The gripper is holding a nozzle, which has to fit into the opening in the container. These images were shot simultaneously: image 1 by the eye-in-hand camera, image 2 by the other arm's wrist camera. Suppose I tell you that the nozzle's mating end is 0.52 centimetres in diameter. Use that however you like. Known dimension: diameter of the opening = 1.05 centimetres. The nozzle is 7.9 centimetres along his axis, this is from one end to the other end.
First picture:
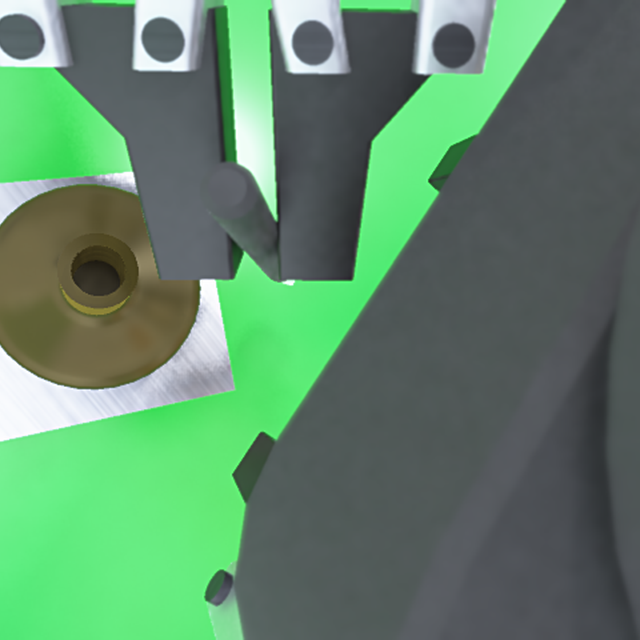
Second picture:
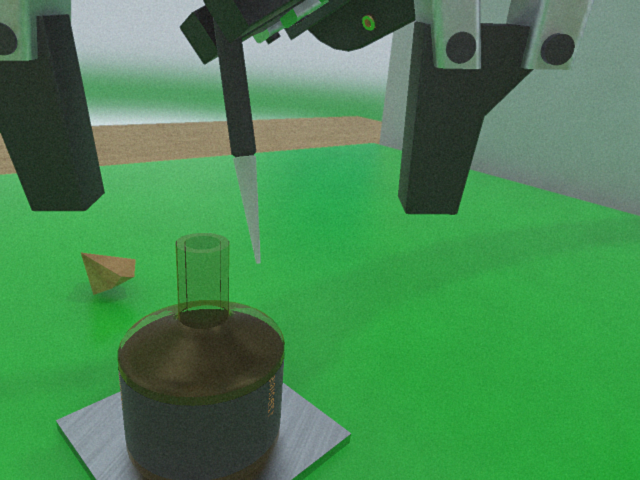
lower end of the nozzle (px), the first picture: [291, 283]
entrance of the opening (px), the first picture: [98, 270]
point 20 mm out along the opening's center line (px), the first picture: [100, 258]
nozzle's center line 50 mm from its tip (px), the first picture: [263, 241]
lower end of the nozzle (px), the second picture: [258, 263]
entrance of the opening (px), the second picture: [202, 242]
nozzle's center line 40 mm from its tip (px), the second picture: [235, 85]
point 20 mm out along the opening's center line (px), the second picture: [201, 177]
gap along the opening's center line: 0.0098 m
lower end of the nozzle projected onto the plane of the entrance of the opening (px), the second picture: [257, 300]
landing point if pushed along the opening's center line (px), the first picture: [278, 287]

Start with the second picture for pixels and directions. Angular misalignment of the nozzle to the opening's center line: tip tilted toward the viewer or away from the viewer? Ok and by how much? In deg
toward, 19 deg

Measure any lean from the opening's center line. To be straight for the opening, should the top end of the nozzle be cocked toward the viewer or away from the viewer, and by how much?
Toward the viewer, 19°

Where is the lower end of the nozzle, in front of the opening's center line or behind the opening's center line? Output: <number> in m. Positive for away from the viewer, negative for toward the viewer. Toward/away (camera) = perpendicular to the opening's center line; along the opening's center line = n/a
-0.0354

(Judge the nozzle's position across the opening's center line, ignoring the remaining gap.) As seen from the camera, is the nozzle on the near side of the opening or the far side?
near

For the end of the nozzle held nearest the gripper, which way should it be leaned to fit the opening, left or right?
right

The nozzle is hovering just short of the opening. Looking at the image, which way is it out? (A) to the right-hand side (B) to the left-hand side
A

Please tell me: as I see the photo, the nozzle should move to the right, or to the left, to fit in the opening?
To the left
